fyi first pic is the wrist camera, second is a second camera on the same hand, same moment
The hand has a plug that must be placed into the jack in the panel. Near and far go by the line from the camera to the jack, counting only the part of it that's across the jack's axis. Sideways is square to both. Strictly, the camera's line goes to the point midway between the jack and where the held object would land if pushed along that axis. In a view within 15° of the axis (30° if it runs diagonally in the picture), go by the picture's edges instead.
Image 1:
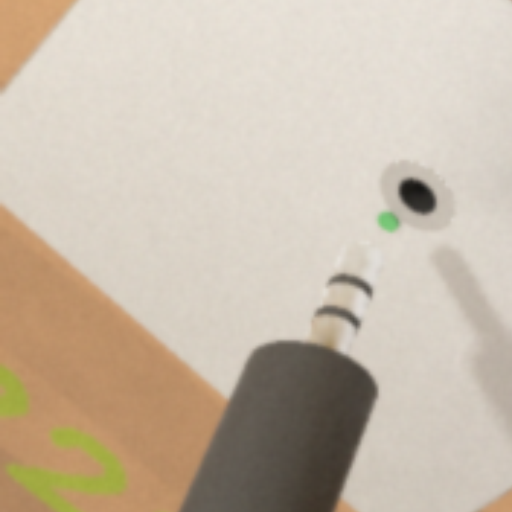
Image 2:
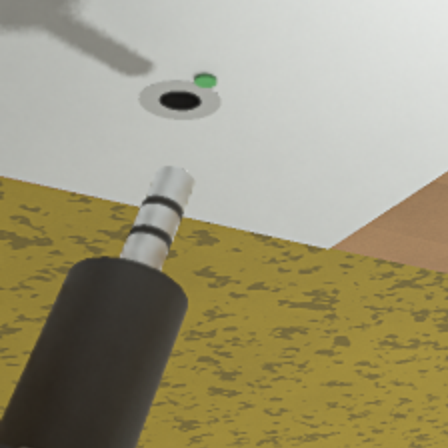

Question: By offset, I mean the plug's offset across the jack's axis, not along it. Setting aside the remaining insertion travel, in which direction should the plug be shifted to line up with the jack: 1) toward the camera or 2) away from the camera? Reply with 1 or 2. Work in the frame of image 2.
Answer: 2

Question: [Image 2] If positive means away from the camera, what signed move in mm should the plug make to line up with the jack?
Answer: +1 mm

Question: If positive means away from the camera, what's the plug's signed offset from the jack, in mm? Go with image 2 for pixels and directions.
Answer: -1 mm

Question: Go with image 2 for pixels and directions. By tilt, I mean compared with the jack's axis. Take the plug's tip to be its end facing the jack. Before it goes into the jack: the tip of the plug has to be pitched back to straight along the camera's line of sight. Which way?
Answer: Toward the lens

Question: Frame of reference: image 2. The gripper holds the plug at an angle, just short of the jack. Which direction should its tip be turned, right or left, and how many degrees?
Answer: Left, 16 degrees

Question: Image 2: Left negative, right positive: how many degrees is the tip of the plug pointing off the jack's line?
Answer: 16°

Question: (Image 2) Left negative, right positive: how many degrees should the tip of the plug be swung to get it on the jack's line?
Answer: -16°
